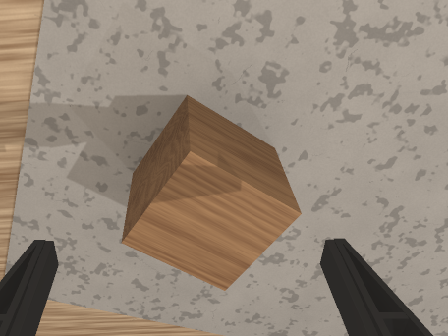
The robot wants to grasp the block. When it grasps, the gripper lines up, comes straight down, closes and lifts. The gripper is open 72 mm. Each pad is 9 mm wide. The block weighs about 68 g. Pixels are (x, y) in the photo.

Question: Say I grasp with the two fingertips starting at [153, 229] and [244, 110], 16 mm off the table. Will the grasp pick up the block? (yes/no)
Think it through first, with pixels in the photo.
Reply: Way in: clear.
The fingers overlap it by 33 mm from their tips.
Width at the pads: 47 mm
Once gripped, the pads press on it head-on.
Weight: about 68 g
Center of mass: [205, 190], 5 mm horizontally from the middle of where it's gripped
The pads can hold that.
Answer: yes
